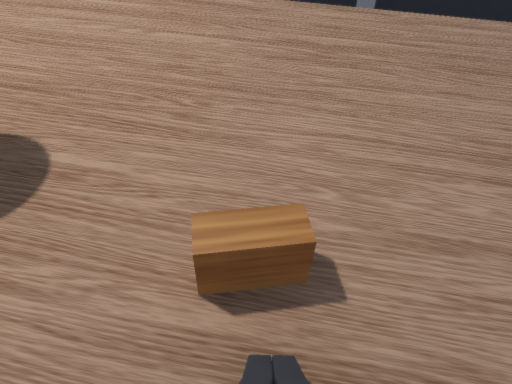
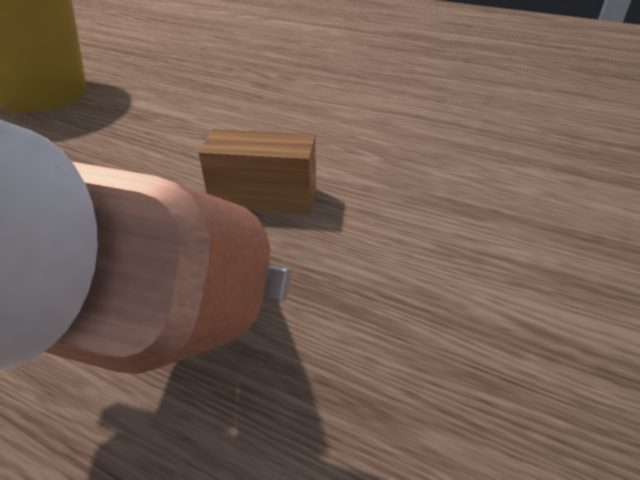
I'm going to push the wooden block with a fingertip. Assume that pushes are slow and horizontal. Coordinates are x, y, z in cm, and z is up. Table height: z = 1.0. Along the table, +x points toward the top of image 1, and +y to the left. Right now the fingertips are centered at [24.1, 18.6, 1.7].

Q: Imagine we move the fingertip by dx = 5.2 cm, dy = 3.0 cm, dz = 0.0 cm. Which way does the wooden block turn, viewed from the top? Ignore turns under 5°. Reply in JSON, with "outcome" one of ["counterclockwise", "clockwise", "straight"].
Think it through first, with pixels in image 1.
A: The push goes from [270, 379] to [204, 262].
In image 1, it goes mostly up.
The center of mass is at [251, 249]. Projected to the push's height, it's at [250, 260].
The push's line passes left of the center of mass.
Pushing up, left of the center of mass, turns it clockwise.
Answer: {"outcome": "clockwise"}
